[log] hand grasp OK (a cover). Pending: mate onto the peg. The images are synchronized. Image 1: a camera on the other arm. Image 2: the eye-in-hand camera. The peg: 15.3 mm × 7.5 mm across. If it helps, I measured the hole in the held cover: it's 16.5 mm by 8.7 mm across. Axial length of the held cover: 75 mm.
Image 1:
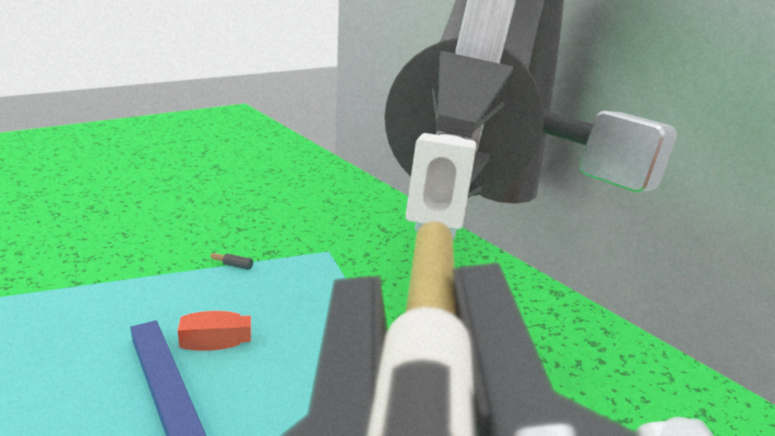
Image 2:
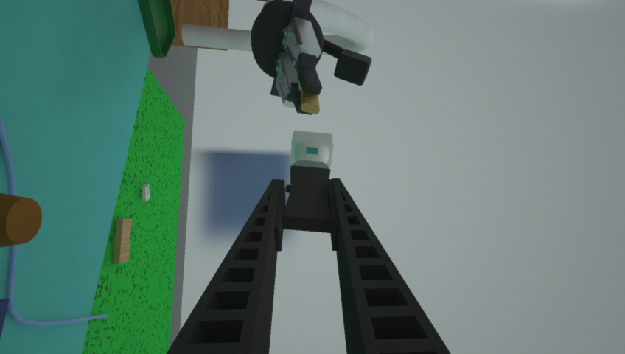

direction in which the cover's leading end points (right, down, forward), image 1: [-0.16, 0.25, -0.96]
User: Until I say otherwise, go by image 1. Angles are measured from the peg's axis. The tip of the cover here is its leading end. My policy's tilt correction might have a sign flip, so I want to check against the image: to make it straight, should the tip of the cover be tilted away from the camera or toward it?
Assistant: The tip should be tilted away from the camera.
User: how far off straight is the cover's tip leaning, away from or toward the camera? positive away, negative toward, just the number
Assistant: -4°
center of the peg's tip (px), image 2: (310, 108)
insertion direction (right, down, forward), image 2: [-0.02, -0.61, 0.79]
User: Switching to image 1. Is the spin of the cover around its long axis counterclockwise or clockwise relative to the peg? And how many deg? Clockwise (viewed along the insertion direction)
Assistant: counterclockwise, 12°
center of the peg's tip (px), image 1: (435, 255)
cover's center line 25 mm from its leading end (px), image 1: (445, 169)
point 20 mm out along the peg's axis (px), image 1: (437, 224)
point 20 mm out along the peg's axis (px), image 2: (310, 120)
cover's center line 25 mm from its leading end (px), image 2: (310, 164)
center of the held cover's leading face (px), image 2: (312, 144)
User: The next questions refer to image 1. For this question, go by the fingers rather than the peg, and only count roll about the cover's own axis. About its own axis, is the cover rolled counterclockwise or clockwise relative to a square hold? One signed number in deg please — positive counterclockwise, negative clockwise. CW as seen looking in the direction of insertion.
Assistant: -5
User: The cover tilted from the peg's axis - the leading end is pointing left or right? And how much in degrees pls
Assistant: left, 4°
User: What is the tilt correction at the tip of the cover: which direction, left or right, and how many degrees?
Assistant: Right, 4°
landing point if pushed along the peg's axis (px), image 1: (435, 254)
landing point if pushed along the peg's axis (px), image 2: (310, 108)
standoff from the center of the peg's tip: 54 mm
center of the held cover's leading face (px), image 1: (439, 184)
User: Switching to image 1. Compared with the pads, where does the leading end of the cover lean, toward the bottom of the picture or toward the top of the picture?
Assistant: up
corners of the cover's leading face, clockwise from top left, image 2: (293, 130), (333, 133), (330, 157), (292, 154)
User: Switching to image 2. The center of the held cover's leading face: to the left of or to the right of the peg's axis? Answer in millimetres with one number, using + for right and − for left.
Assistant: 0
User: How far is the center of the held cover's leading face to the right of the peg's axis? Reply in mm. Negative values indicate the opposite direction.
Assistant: 0
